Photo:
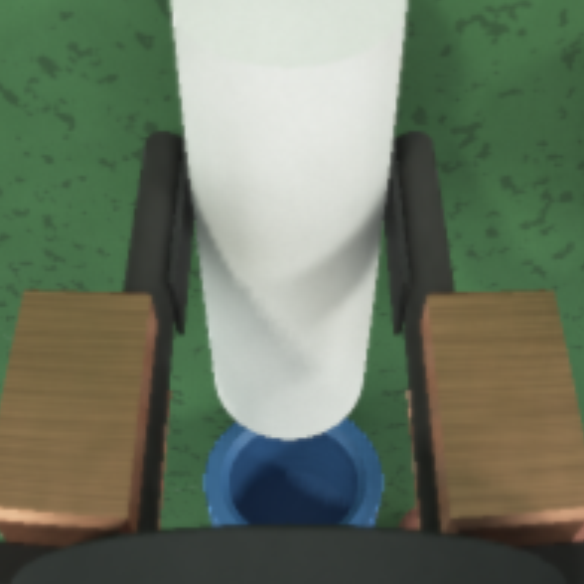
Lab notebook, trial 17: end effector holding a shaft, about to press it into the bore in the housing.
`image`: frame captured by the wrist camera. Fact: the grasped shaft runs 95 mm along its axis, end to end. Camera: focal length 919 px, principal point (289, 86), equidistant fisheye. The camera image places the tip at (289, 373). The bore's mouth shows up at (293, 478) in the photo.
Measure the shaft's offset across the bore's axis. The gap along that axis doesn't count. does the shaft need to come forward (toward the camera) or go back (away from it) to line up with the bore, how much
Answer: forward, 5.3 mm

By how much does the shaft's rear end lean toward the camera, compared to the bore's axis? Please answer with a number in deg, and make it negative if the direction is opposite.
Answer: 0
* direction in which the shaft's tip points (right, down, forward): [0.00, 0.74, 0.67]
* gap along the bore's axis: 42.0 mm
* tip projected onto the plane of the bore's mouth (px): (289, 458)
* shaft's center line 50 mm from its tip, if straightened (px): (289, 218)
